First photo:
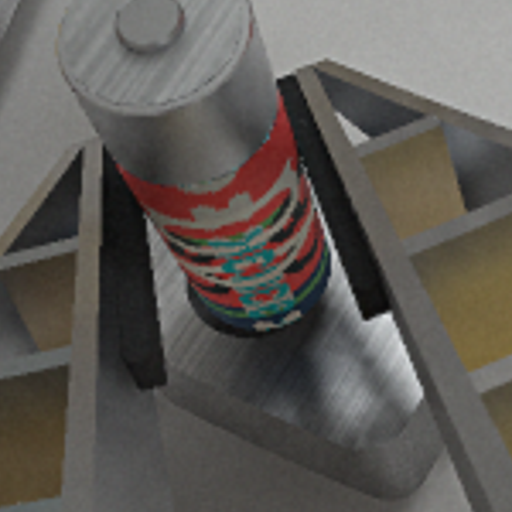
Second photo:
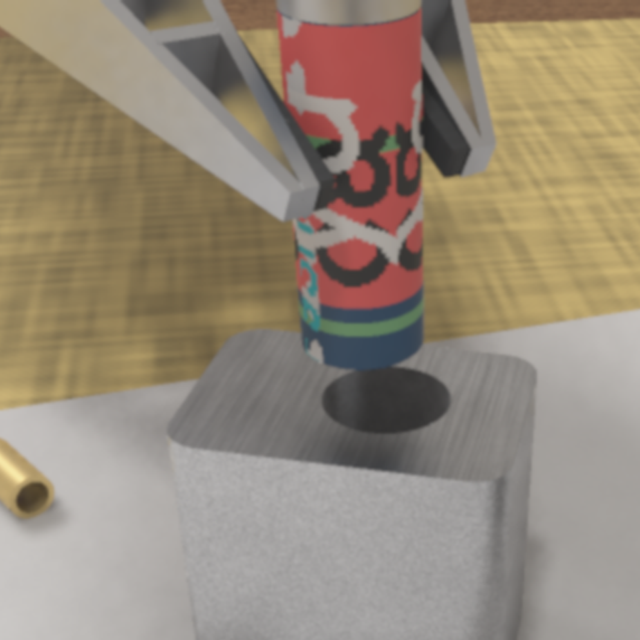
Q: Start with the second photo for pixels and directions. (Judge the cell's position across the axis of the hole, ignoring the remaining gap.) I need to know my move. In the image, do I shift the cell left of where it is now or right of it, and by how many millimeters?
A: Right of it, 2.6 mm
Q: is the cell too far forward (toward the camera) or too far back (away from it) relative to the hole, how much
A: too far back, 1.4 mm
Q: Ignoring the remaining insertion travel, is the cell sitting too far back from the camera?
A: Yes.
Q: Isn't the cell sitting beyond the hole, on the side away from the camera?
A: Yes
